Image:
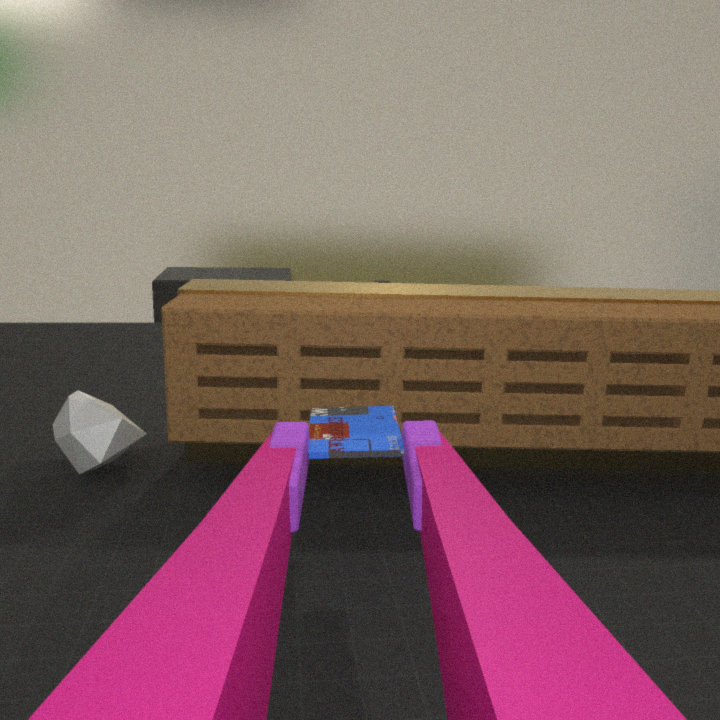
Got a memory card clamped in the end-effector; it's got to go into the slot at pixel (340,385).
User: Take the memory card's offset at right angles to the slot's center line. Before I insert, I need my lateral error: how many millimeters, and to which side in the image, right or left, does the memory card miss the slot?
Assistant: 4 mm, right
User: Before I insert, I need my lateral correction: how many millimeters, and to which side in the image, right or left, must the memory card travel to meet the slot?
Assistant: 4 mm, left
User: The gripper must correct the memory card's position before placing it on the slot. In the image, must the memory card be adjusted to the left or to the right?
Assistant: To the left
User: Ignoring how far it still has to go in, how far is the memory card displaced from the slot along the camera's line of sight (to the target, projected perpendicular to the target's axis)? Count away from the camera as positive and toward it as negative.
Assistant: +1 mm
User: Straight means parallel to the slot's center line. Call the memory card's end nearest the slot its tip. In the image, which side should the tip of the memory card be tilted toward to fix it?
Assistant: Right
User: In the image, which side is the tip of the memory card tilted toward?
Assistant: Left
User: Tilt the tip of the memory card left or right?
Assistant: Right
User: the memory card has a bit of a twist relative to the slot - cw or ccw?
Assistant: ccw
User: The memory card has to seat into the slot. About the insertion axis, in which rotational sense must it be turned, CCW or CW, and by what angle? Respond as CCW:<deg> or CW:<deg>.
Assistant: CW:1.8
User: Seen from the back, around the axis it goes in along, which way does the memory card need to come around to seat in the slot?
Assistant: Clockwise
